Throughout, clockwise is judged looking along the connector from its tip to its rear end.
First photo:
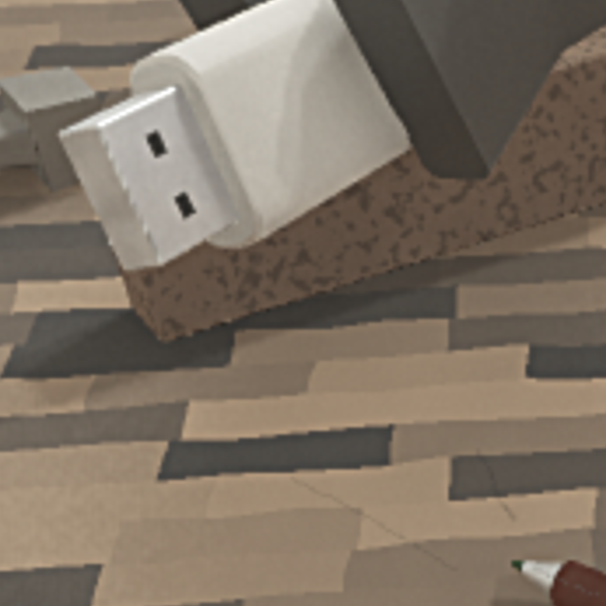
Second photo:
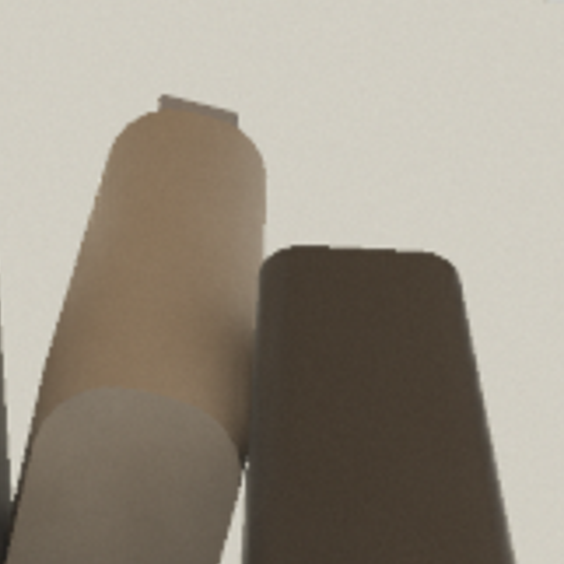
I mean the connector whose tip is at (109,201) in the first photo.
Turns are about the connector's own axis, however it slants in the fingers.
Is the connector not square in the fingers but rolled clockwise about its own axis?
No
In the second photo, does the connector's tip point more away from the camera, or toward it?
Away
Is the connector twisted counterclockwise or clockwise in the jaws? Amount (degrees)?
11 degrees counterclockwise
